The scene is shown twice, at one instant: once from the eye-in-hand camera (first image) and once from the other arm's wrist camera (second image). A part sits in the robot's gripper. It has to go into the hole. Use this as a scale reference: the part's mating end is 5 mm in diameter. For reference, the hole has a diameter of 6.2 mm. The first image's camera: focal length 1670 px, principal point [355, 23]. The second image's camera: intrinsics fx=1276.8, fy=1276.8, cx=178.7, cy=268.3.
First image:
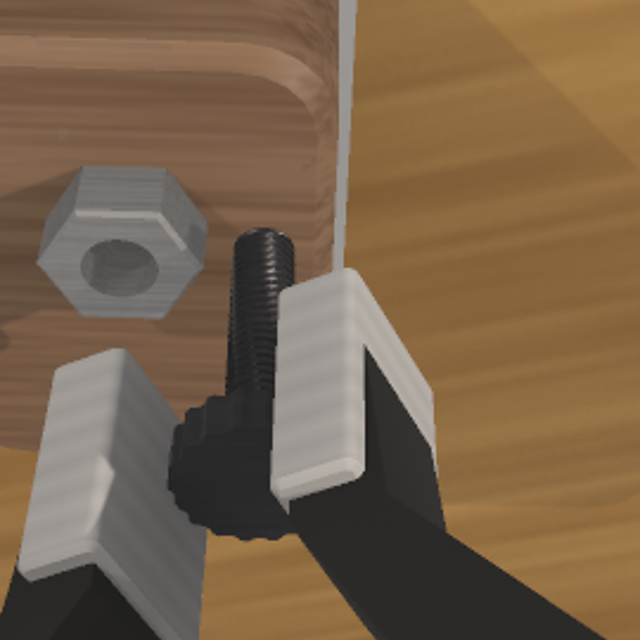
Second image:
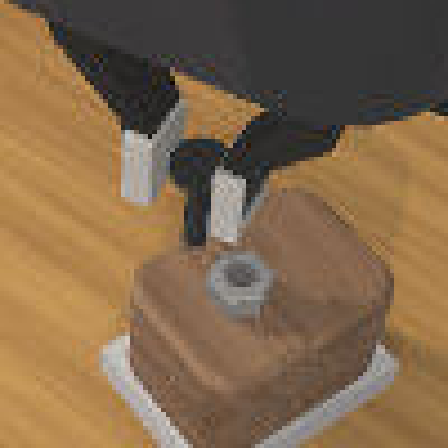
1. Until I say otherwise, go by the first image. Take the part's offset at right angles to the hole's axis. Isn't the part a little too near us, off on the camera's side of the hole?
Yes
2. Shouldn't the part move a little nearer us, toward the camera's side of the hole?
No
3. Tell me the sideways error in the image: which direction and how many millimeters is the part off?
Right, 11.1 mm
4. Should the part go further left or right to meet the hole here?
left
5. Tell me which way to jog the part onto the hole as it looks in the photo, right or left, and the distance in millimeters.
Left, 11.1 millimeters
